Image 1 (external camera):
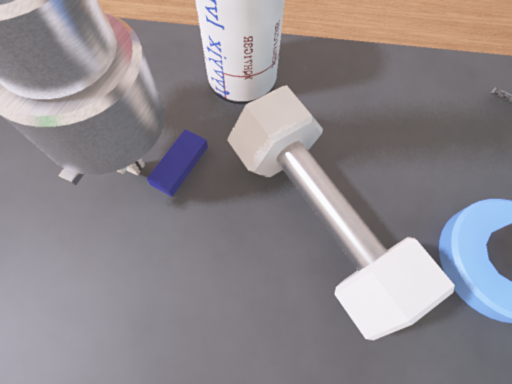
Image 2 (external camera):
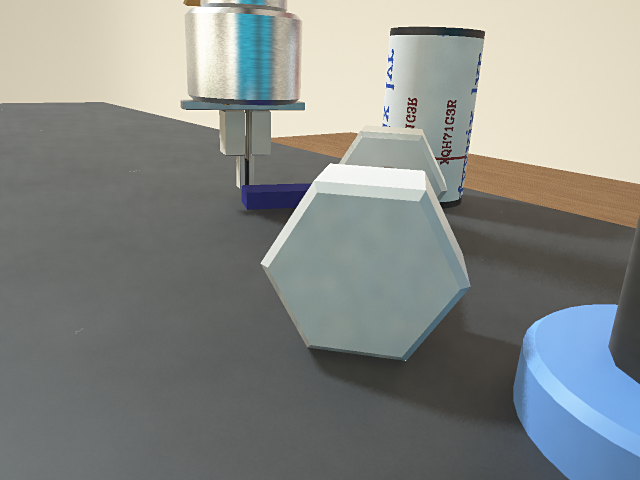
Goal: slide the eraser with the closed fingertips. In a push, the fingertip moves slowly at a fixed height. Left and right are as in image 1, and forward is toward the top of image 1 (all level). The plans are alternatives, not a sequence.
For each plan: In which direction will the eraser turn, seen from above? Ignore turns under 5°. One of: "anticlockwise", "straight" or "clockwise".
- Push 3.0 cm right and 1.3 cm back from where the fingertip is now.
anticlockwise
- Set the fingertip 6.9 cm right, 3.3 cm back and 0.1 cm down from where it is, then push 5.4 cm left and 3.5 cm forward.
clockwise
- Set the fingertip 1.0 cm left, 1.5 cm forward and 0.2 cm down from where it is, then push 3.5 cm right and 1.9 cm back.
anticlockwise
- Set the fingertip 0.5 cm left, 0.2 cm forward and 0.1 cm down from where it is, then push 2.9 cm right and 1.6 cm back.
anticlockwise
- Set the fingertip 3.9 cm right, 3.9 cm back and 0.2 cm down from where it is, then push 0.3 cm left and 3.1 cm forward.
clockwise
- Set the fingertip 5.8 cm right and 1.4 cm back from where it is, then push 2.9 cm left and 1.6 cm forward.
clockwise
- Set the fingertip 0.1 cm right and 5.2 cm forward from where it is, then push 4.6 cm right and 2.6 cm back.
clockwise
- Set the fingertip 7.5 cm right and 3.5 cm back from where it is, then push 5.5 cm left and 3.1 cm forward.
clockwise
